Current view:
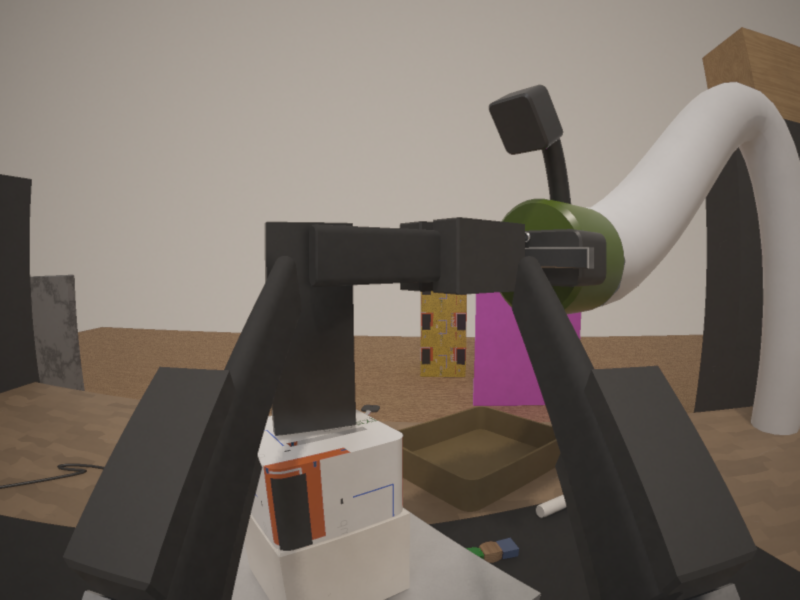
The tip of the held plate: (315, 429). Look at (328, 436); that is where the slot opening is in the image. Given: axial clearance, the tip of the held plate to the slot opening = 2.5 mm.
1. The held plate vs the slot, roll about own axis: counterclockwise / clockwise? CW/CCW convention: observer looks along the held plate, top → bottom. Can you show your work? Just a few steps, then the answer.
Across its bottom, its midline runs from (274, 434) to (354, 423)
Matched to the slot, that would run from (276, 437) to (351, 421)
So it's rolled about 10° clockwise
So: clockwise
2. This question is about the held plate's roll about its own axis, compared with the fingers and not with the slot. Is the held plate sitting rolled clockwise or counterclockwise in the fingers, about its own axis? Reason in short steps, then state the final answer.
Across its bottom, its midline runs from (274, 434) to (354, 423)
Square in the fingers, that would run from (276, 437) to (351, 421)
So it's rolled about 11° clockwise
So: clockwise
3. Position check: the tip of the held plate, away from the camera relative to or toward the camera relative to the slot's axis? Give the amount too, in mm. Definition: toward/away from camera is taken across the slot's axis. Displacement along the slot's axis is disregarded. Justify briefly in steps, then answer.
Bottom at (315, 429), slot at (328, 436)
Gap along the axis ≈ 2.5 mm
Pushed straight in, it lands at (315, 435)
Its miss has a component of 2.0 px away from the camera
Scale that way ≈ 0.91 px/mm
Offset = 2.0 / 0.91 = 2.2 mm
So: away, 2.2 mm
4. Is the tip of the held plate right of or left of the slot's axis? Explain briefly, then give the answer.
Bottom at (315, 429), slot at (328, 436)
Gap along the axis ≈ 2.5 mm
Pushed straight in, it lands at (315, 435)
Its miss has a component of 12.4 px left
Scale that way ≈ 2.42 px/mm
Offset = 12.4 / 2.42 = 5.1 mm
So: left
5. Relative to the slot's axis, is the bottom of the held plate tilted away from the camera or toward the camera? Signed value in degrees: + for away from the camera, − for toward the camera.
0
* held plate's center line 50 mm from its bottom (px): (310, 308)
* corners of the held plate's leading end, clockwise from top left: (273, 433), (353, 422), (356, 425), (274, 436)
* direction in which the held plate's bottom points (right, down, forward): [0.00, 1.00, 0.09]
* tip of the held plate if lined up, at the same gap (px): (328, 430)
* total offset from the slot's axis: 5.5 mm
